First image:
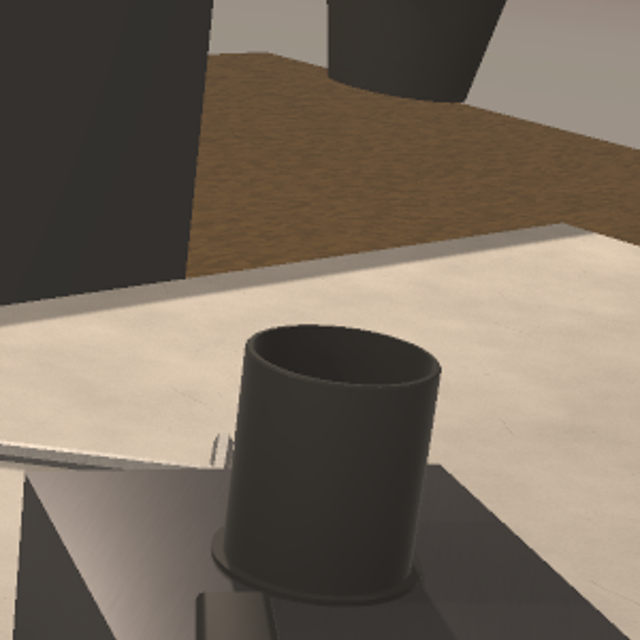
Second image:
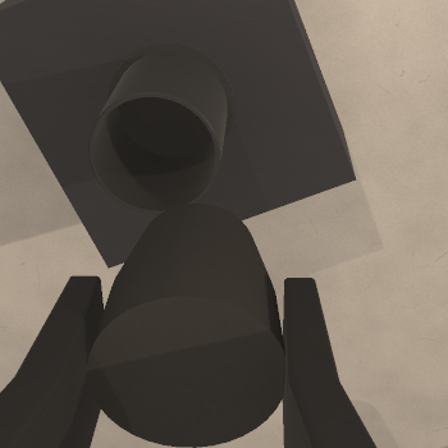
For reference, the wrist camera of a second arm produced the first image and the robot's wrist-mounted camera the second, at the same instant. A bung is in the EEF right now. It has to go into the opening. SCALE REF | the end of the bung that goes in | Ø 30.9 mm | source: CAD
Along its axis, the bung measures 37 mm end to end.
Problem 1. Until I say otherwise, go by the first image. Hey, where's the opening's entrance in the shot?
(343, 354)
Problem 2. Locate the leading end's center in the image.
(396, 87)
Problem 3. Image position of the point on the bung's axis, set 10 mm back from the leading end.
(407, 28)
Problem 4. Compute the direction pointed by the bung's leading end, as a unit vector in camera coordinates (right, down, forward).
[-0.16, 0.94, 0.32]
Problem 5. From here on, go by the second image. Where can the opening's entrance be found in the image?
(154, 156)
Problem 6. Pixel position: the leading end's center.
(197, 253)
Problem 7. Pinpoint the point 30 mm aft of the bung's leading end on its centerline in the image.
(190, 350)
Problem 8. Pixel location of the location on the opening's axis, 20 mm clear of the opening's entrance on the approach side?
(143, 189)
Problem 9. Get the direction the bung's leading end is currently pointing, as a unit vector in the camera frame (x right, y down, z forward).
[-0.03, -0.50, 0.86]
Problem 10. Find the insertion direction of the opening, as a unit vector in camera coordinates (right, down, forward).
[0.00, -0.45, 0.89]
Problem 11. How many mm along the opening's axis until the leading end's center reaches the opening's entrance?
43.8 mm
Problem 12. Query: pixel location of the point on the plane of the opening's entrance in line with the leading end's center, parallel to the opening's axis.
(211, 168)
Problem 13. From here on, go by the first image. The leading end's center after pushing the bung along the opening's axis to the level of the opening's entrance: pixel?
(362, 332)
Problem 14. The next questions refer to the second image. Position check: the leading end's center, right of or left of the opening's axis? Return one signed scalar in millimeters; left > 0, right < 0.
-14.8
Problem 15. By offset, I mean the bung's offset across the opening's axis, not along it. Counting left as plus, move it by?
14.8 mm
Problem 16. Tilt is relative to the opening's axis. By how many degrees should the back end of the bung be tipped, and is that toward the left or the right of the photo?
3°, toward the left.
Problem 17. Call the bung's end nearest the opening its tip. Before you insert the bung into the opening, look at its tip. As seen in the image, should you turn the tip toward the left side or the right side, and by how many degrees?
The right side, 3 degrees
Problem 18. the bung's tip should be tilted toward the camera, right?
no
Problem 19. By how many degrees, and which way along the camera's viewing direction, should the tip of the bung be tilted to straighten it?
3° away from the camera
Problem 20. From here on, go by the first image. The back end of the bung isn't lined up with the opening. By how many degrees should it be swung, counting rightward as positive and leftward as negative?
-3°
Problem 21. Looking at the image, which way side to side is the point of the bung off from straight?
Left
